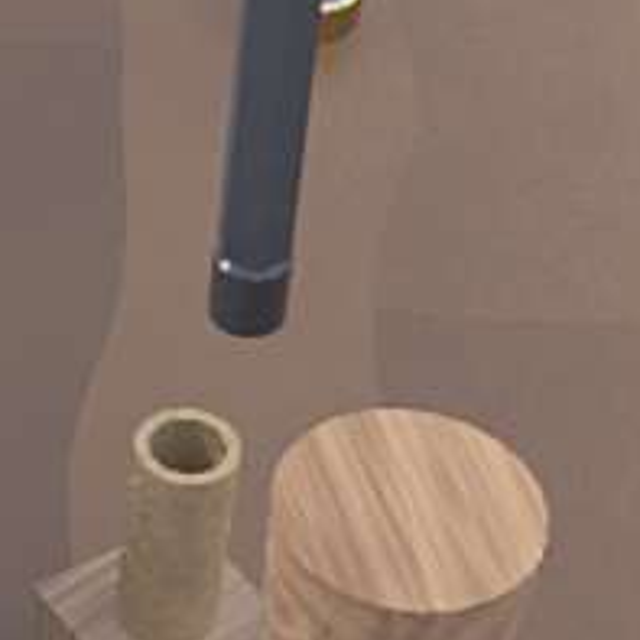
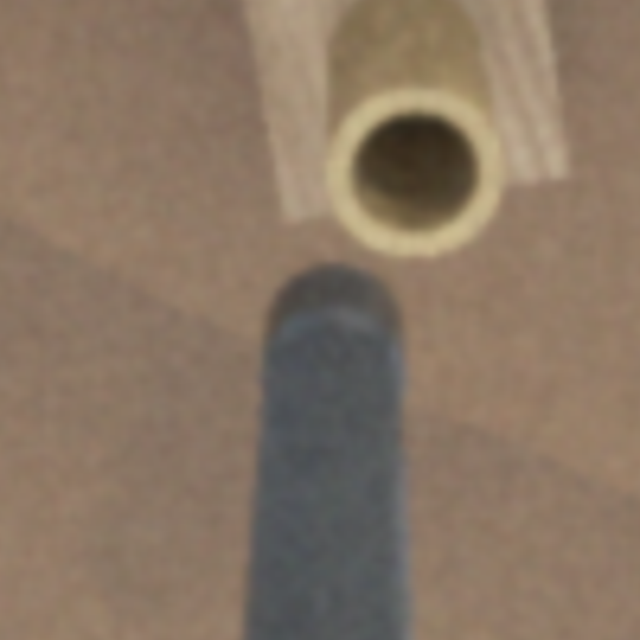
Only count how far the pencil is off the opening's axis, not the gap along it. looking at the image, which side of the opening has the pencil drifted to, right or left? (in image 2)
left
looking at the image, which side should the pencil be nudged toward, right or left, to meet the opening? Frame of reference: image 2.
right
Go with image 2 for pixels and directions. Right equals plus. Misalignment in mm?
-5.6 mm
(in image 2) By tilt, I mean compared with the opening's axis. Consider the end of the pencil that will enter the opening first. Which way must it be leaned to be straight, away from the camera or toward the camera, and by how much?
Toward the camera, 2°
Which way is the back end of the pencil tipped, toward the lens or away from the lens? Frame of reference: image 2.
Toward the lens
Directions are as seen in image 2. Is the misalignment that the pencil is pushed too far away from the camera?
Yes
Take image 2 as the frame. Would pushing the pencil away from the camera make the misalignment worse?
Yes
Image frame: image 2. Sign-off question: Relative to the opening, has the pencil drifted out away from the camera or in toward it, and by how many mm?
Out away from the camera, 1.4 mm
